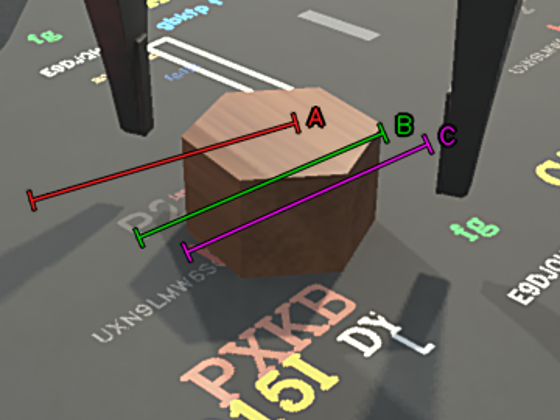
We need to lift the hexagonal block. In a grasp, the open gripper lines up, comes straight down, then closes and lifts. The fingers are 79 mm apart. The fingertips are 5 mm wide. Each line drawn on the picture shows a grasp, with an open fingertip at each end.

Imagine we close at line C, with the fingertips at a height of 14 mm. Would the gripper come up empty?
No.
